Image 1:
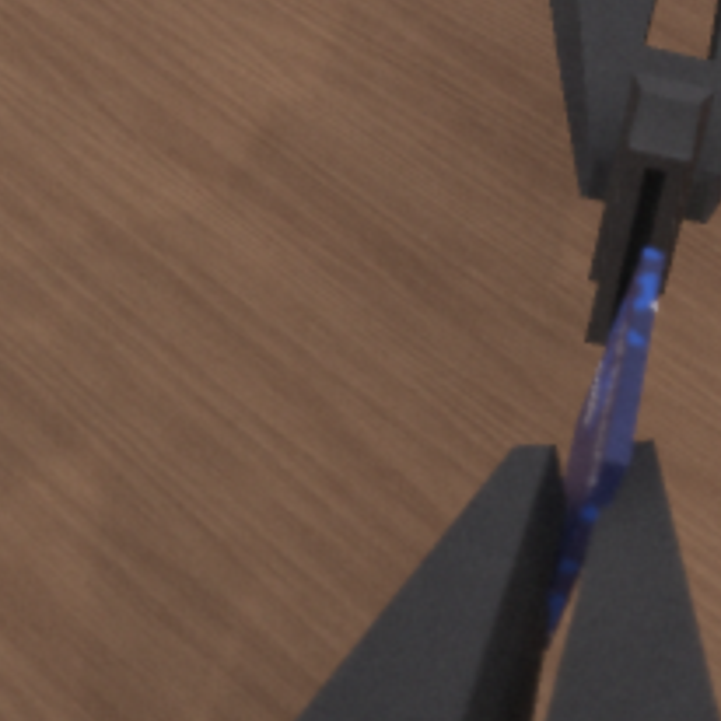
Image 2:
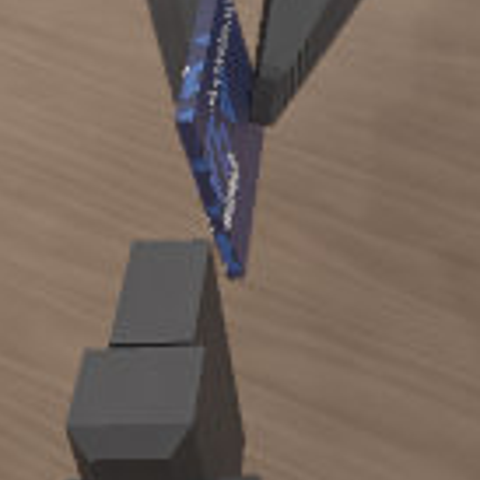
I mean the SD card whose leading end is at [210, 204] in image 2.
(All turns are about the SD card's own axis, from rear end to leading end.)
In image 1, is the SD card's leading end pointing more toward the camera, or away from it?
away

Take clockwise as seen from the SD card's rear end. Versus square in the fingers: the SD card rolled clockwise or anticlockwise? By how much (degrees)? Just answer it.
25° clockwise
